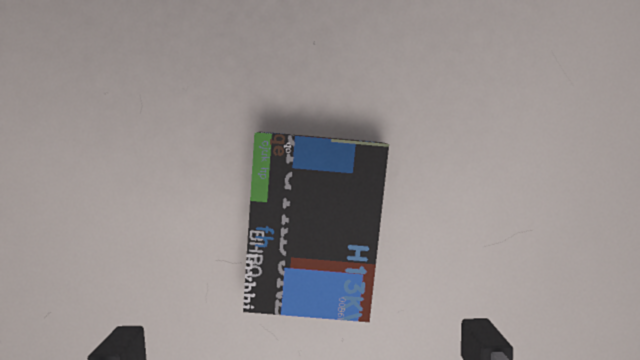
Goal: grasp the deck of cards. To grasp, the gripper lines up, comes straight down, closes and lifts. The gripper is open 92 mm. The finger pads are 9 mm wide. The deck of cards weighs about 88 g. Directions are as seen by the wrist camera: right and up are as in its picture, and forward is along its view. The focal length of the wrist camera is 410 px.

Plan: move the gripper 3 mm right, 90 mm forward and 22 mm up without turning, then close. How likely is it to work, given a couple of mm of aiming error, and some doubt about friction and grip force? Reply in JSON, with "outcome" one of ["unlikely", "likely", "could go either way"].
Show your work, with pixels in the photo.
Open fingertips: (227, 231) and (407, 227)
Their height above the table: 12 mm
Way in: clear.
The fingers overlap it by 6 mm from their tips.
Width at the pads: 66 mm
Once gripped, the pads press on it about 5° from head-on.
Weight: about 88 g
Center of mass: (314, 226), 3 mm horizontally from the middle of where it's gripped
The pads can hold that.
Answer: {"outcome": "likely"}

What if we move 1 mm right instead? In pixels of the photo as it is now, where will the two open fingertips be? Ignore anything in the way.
(148, 344) and (462, 337)

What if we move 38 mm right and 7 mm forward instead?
(277, 335) and (574, 329)

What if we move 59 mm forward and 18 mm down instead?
(203, 330) and (414, 326)

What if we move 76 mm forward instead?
(213, 280) and (406, 276)

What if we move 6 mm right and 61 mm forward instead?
(218, 289) and (426, 284)

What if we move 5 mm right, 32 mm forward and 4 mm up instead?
(197, 299) and (445, 294)

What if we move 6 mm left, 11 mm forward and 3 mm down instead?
(142, 341) and (430, 335)

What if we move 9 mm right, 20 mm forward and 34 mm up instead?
(198, 222) and (467, 216)
